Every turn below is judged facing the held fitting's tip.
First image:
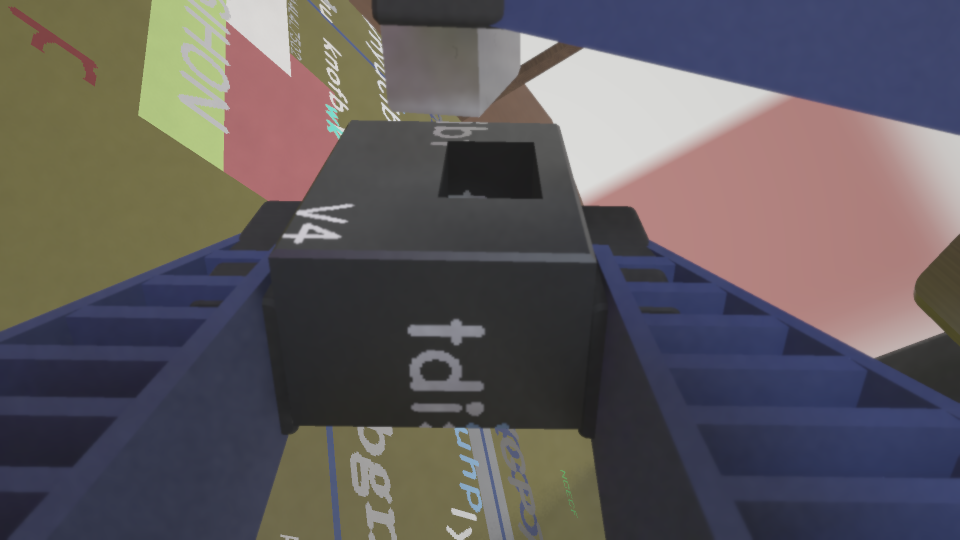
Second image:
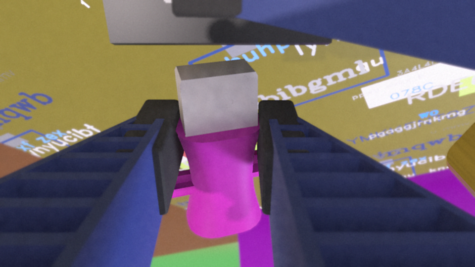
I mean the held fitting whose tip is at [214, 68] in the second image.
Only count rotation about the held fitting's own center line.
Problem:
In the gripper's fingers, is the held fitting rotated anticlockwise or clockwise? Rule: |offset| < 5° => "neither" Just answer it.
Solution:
Anticlockwise
